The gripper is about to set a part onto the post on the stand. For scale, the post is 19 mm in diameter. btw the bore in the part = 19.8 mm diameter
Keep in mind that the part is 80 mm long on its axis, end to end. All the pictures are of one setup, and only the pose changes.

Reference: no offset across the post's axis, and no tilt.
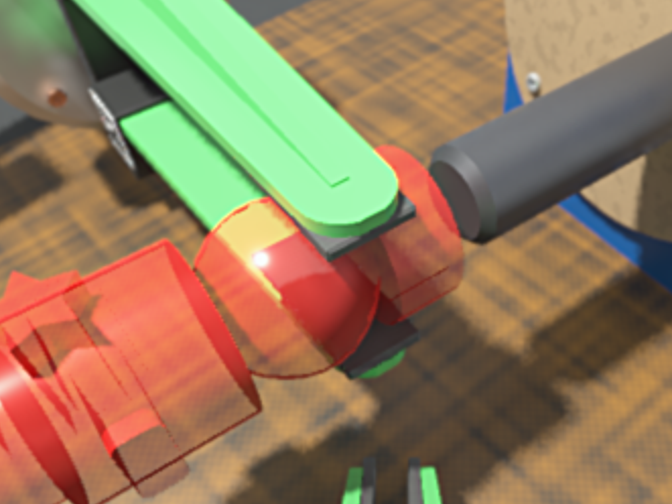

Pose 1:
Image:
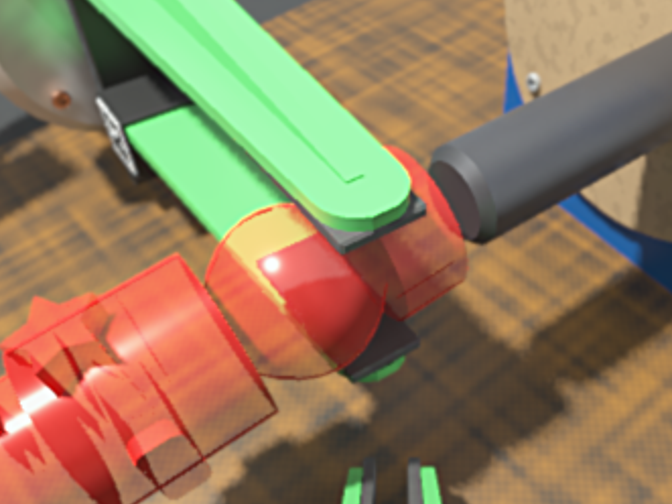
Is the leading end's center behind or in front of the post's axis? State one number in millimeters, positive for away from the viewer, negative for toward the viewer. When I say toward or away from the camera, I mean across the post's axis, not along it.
2
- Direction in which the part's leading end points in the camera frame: [0.81, -0.53, 0.24]
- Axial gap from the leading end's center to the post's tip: 6 mm

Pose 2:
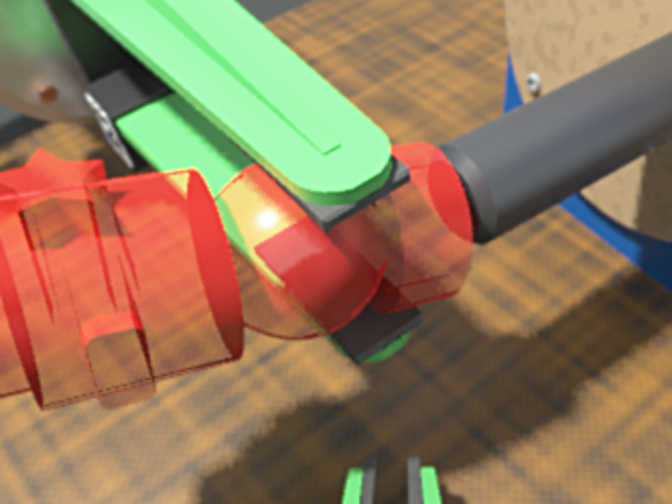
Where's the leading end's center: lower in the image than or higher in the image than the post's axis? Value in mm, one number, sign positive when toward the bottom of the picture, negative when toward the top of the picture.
1
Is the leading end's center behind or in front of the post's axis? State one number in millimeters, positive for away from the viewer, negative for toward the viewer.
2
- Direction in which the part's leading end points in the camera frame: [0.89, -0.24, 0.38]
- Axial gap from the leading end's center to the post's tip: 5 mm

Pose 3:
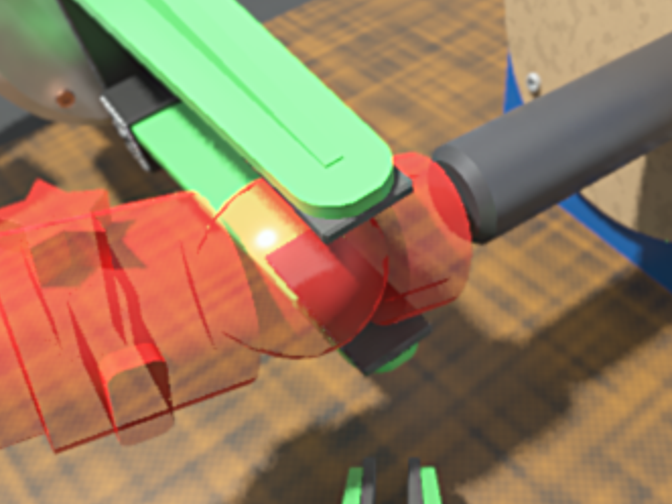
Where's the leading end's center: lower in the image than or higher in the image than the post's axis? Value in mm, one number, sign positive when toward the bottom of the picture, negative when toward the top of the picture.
2
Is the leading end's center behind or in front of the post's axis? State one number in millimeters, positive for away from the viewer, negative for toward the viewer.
3
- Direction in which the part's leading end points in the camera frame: [0.83, -0.31, 0.47]
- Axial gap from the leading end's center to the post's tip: 6 mm

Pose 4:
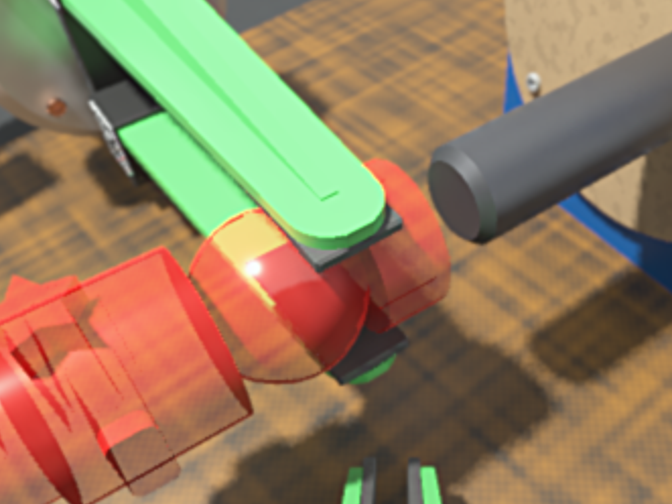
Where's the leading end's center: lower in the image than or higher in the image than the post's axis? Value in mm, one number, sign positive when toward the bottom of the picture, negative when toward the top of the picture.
1
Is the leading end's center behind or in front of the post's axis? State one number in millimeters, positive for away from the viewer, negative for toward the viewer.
4
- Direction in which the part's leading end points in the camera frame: [0.82, -0.47, 0.32]
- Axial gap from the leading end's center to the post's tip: 9 mm

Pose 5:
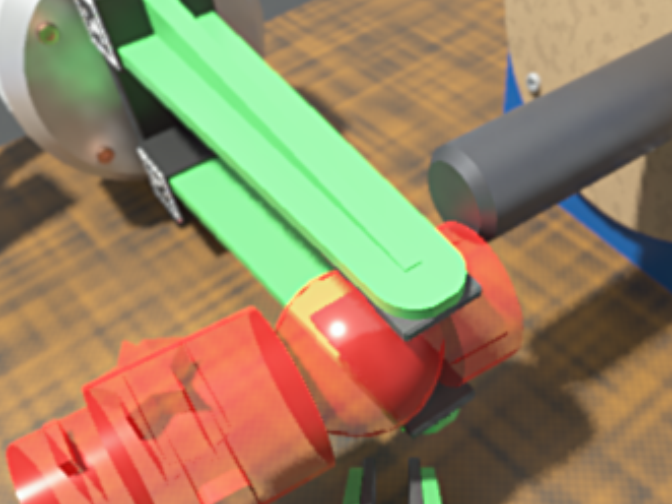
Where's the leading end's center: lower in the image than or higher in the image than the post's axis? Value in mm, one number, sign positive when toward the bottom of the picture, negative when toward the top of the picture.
16
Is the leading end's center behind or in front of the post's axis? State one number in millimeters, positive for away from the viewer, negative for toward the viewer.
6
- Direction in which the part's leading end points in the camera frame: [0.84, -0.44, 0.30]
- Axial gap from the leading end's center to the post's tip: 1 mm

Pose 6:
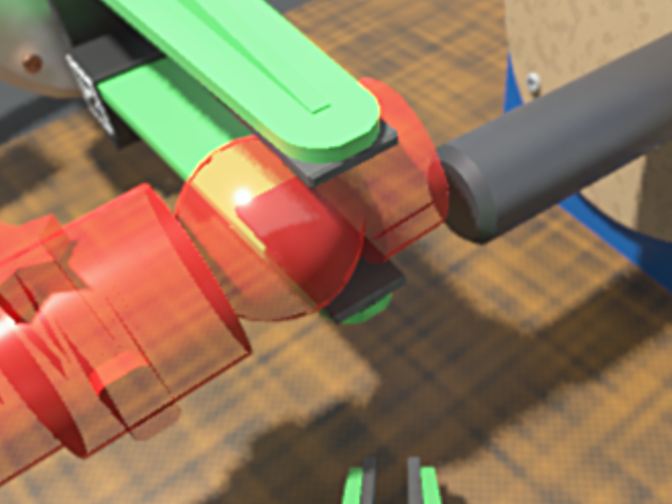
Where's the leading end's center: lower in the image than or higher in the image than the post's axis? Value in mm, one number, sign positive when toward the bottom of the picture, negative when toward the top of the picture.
-11
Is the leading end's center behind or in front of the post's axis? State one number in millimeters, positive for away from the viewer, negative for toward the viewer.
-1
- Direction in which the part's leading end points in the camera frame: [0.80, -0.53, 0.27]
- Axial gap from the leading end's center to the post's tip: 6 mm

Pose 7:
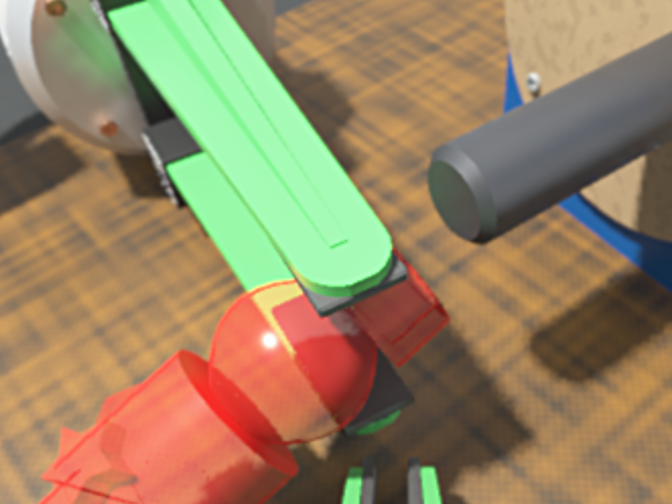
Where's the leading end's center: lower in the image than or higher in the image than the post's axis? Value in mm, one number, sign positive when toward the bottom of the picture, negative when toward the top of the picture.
5
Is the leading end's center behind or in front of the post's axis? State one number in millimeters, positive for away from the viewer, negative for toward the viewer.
6
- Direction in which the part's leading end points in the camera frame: [0.74, -0.68, 0.01]
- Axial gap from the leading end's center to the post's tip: 12 mm
